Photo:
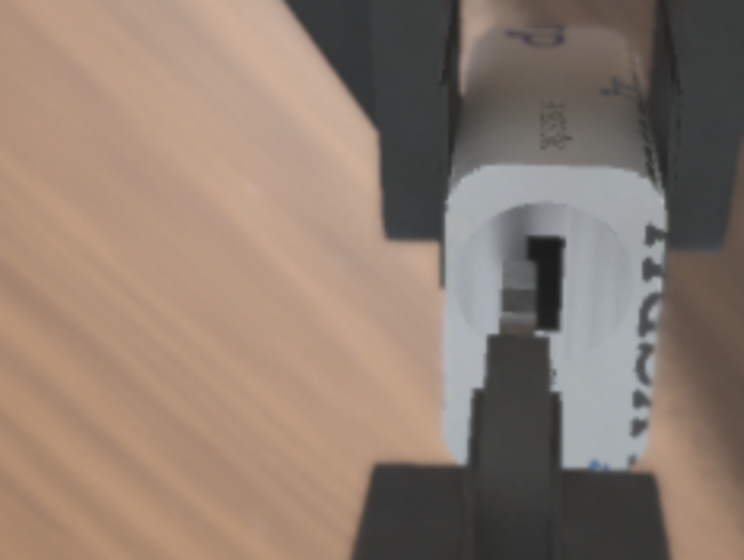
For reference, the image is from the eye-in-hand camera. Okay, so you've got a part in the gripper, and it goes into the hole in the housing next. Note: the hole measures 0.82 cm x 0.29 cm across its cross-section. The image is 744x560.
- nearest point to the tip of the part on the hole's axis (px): [544, 284]
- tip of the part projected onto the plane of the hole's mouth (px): [518, 274]
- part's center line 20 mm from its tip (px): [514, 414]
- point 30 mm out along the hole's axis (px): [544, 515]
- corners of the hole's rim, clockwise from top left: [526, 234], [565, 236], [560, 332], [522, 330]
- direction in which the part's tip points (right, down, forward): [0.02, -0.41, 0.91]

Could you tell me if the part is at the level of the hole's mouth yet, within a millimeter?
yes
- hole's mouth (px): [544, 284]
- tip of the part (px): [518, 274]

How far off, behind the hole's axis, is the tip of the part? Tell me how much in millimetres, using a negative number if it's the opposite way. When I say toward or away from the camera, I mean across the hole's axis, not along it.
-0.8
